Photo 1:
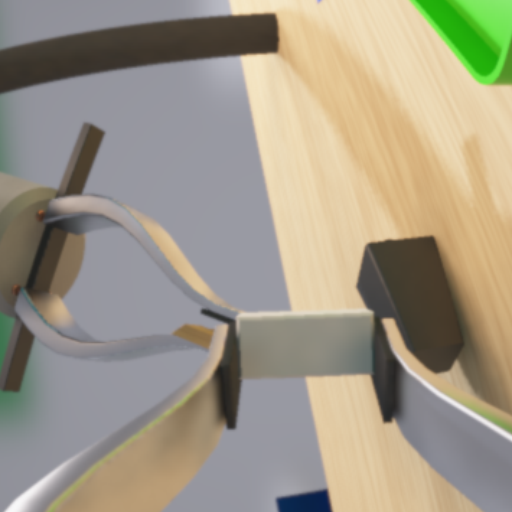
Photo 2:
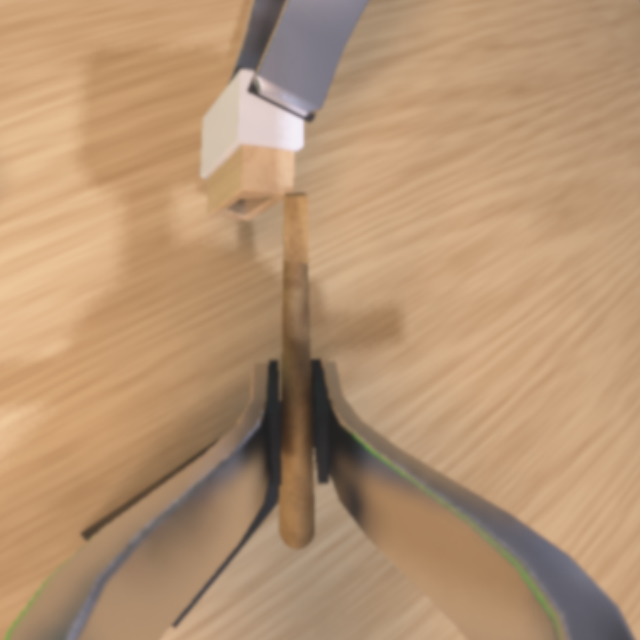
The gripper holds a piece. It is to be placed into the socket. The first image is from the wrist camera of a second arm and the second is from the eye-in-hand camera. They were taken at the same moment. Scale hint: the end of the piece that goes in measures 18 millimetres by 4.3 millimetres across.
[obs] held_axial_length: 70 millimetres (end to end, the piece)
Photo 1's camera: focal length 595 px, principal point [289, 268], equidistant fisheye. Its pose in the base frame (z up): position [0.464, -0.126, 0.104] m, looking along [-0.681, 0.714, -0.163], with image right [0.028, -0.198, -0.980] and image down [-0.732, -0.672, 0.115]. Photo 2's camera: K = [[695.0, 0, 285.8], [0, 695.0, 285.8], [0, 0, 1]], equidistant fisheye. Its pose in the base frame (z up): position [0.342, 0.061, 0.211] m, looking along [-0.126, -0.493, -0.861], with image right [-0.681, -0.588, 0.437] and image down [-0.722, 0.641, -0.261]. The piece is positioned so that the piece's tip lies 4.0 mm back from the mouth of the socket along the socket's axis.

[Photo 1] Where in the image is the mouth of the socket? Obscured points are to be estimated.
[303, 335]

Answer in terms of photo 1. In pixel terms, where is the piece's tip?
[198, 337]

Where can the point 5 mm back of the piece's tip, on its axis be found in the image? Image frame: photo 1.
[205, 337]

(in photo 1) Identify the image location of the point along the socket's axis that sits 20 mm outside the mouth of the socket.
[302, 329]

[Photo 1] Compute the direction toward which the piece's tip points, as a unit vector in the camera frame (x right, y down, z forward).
[-0.27, -0.13, -0.95]

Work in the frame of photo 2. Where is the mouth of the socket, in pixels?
[246, 206]

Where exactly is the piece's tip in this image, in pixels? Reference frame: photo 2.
[295, 194]

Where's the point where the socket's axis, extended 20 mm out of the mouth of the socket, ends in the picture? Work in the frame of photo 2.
[244, 293]

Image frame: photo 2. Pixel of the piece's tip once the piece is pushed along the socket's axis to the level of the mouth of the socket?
[295, 173]

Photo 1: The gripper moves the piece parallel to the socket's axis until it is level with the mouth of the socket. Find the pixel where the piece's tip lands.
[196, 338]

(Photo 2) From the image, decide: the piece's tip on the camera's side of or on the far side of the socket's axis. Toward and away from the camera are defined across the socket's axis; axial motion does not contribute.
camera's side

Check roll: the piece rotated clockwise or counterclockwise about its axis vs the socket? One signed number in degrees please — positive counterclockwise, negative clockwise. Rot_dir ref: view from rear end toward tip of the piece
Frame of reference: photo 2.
+21

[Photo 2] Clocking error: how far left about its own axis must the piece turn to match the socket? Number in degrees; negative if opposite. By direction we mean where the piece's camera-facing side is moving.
-21

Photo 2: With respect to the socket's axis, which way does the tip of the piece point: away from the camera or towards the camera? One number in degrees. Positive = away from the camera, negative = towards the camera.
-17

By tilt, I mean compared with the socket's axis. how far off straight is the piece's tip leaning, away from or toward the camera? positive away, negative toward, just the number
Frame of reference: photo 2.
-17°

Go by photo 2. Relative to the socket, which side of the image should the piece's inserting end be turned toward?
Right

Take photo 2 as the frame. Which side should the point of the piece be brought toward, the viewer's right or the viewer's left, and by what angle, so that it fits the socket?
The viewer's right, 2°
